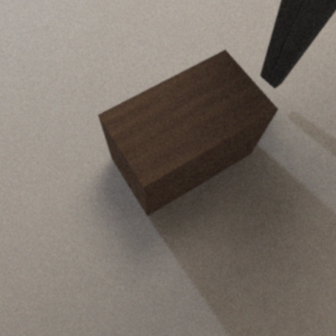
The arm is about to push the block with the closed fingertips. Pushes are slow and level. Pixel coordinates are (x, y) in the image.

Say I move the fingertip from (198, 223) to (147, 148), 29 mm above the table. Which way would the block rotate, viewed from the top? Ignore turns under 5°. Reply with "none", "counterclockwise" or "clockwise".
clockwise

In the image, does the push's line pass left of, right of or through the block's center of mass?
Left of it

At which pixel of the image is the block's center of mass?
(184, 136)
